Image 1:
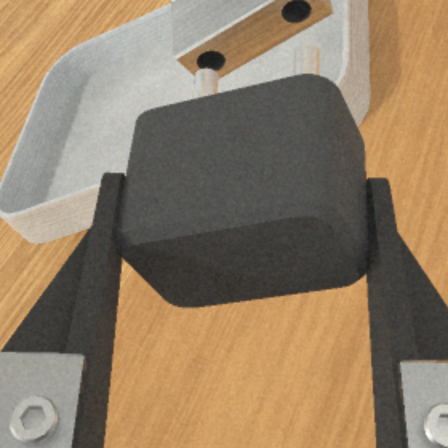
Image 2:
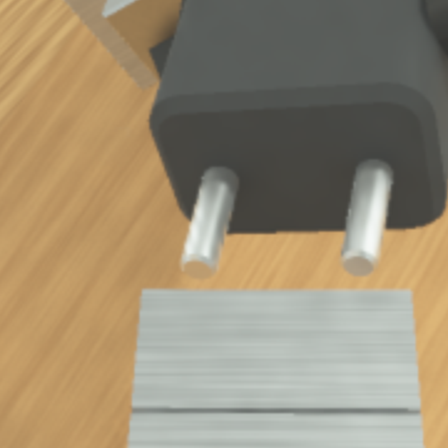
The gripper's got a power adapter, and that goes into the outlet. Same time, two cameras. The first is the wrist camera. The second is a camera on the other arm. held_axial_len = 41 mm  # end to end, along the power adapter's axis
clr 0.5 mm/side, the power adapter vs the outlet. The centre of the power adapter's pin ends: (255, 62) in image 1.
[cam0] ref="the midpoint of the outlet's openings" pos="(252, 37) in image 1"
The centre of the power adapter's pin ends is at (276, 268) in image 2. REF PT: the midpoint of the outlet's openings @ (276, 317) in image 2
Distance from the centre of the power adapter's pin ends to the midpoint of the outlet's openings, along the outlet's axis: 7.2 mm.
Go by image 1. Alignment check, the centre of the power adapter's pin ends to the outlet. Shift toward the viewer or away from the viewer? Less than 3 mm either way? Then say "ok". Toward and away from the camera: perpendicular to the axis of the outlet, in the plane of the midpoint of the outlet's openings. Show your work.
Image 1: tip at (255, 62), outlet at (252, 37)
Image 2: tip at (276, 268), outlet at (276, 317)
Let g be the gap along the axis, d the offset away from image 1's camera, and s the offset to the right in image 1
s ≈ -0.1 mm
In image 1 it looks 4.6 mm out along the axis: 0.66 g + 0.75 d = 4.6
In image 2 it looks 5.6 mm out along the axis: 0.75 g - 0.58 d - 0.31 s = 5.6
Solving: g = 7.2 mm, d = -0.2 mm
Answer: ok

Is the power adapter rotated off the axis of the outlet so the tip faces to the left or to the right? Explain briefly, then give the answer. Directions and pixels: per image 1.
Tip at (255, 62)
30 mm back along its center line: (245, 204)
If it were straight, that would be at (275, 197)
The difference has a component of 30.8 px to the left
At about 6.54 px/mm, that's 30.8 / 6.54 = 4.7 mm
Its tail end leans asin(4.7 / 30) = 9° that way, so its tip points to the right
Answer: Right

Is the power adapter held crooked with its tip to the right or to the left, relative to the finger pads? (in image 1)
Right

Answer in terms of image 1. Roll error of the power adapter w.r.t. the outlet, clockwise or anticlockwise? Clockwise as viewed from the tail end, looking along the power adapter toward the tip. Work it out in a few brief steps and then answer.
Across its tip, its midline runs from (196, 77) to (318, 47)
Matched to the outlet, that would run from (203, 85) to (312, 38)
So it's rolled about 12° clockwise
Answer: Clockwise

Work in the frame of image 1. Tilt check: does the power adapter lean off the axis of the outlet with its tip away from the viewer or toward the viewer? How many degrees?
Toward, 2°

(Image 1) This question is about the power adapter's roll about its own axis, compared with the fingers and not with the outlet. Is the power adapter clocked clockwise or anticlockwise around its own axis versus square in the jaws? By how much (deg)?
Anticlockwise, 23°
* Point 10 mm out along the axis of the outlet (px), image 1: (258, 74)
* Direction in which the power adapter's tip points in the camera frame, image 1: [0.06, -0.78, 0.62]
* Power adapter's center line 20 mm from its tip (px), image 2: (303, 146)
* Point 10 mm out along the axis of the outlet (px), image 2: (276, 252)
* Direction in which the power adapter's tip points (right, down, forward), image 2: [-0.17, 0.82, -0.55]
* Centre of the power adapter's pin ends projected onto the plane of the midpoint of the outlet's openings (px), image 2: (276, 316)
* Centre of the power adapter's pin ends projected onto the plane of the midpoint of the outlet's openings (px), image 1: (251, 36)

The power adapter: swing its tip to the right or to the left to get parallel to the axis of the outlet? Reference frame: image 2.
Right
